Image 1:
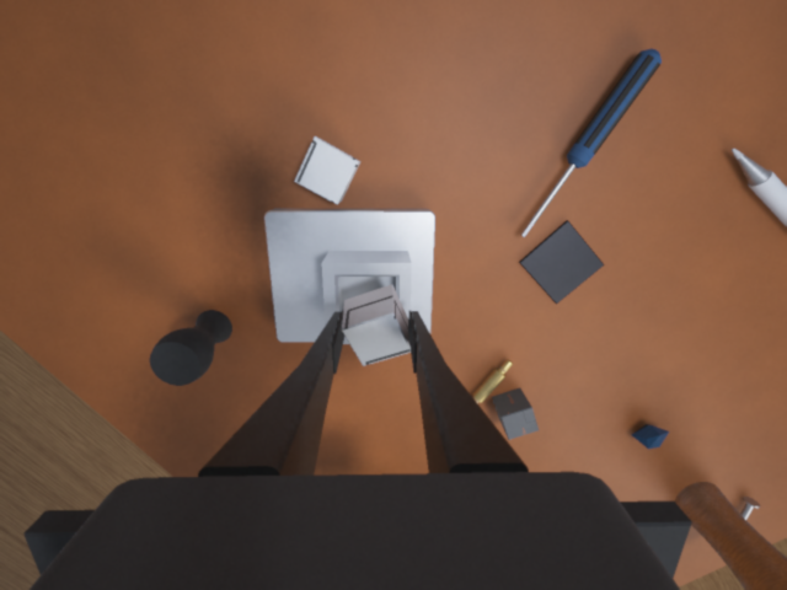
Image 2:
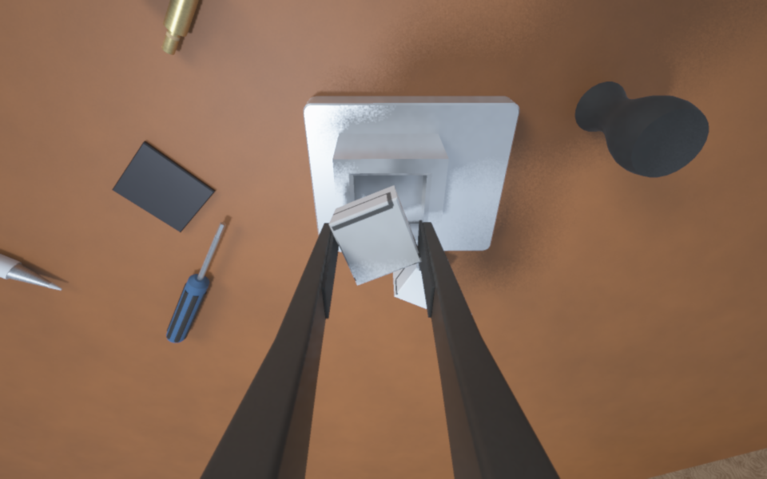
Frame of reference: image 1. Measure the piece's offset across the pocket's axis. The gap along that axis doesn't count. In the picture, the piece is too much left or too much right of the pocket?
Too much right

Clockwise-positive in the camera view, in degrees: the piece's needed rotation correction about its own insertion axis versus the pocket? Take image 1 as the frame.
22°

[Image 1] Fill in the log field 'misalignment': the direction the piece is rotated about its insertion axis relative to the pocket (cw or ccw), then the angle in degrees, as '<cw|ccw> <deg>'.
ccw 22

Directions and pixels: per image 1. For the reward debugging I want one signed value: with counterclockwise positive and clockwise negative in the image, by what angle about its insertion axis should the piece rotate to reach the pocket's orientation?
-22°

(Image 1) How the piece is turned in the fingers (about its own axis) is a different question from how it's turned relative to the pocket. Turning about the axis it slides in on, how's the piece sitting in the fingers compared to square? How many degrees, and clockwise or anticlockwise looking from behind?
22 degrees anticlockwise

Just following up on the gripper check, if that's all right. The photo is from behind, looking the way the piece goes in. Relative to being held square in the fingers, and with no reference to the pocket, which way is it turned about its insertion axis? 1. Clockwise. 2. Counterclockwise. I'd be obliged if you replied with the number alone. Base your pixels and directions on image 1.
2

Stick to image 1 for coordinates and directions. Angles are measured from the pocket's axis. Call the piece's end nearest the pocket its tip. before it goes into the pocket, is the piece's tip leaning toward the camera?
yes

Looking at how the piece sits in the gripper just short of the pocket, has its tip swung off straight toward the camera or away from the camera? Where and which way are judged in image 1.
Its tip has swung 16° toward the camera.

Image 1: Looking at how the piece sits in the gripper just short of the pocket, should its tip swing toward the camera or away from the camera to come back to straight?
Its tip should swing 16° away from the camera.

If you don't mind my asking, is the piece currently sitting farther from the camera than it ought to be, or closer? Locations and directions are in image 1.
closer

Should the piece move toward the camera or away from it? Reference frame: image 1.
away
